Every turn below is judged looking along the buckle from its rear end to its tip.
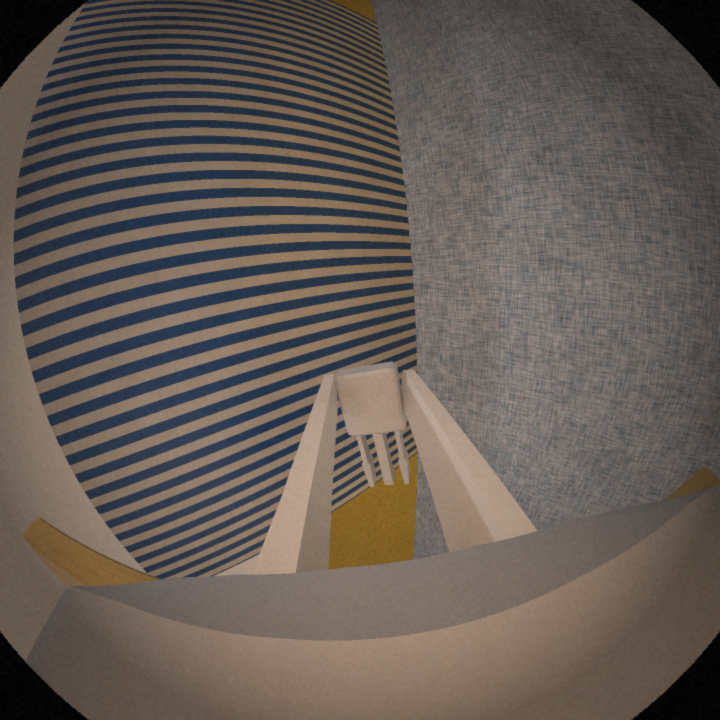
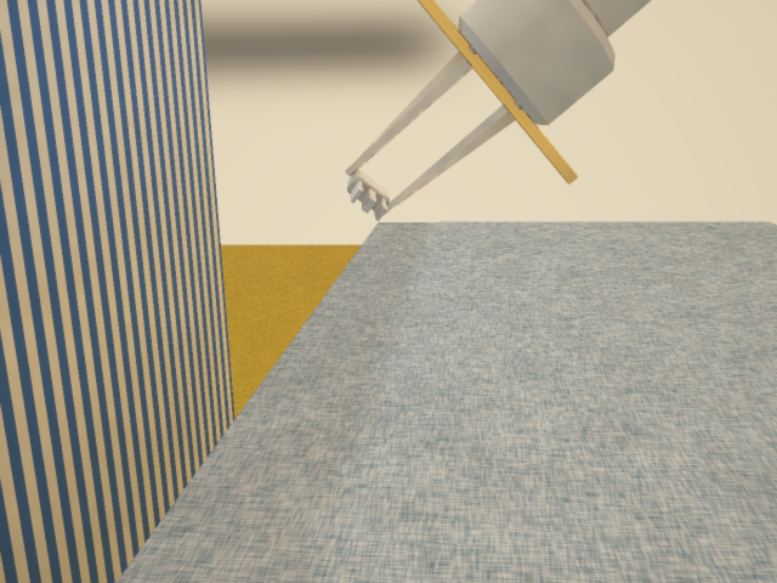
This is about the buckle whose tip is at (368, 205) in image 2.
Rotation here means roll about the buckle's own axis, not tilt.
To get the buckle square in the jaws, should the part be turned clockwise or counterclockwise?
Counterclockwise

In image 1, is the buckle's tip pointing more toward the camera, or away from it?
Away
